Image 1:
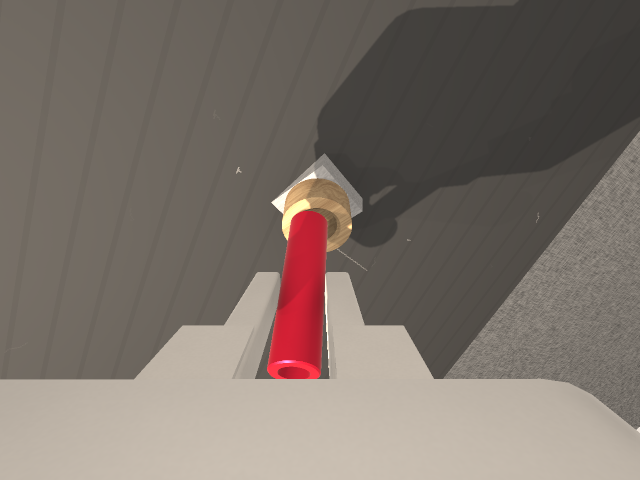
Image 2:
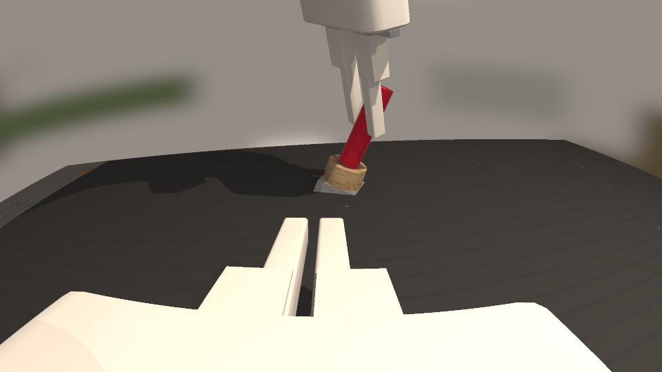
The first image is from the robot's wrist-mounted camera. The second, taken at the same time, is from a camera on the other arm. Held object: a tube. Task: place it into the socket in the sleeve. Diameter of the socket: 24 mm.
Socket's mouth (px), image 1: (317, 227)
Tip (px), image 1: (309, 224)
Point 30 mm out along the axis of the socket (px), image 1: (316, 262)
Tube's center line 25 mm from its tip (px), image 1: (305, 257)
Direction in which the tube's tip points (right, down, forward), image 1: [0.05, -0.72, 0.69]
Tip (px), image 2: (348, 163)
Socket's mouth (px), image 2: (348, 162)
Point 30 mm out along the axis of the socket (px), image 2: (356, 136)
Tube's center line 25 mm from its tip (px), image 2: (358, 142)
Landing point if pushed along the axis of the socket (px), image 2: (347, 164)
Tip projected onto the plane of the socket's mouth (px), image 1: (309, 223)
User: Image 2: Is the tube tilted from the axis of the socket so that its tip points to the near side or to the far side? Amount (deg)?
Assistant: Near side, 2 degrees
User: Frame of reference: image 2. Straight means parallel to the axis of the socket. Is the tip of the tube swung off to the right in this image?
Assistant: No.
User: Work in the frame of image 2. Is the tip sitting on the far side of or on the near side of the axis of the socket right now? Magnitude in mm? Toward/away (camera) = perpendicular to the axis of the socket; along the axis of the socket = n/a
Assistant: Near side, 5.5 mm
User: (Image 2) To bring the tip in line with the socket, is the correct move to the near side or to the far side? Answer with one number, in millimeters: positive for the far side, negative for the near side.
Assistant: 5.5
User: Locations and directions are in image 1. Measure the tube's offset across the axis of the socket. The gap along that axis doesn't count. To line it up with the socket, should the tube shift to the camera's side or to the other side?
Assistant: the other side
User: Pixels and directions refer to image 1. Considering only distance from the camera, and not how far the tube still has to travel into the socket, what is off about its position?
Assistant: It is too close to the camera
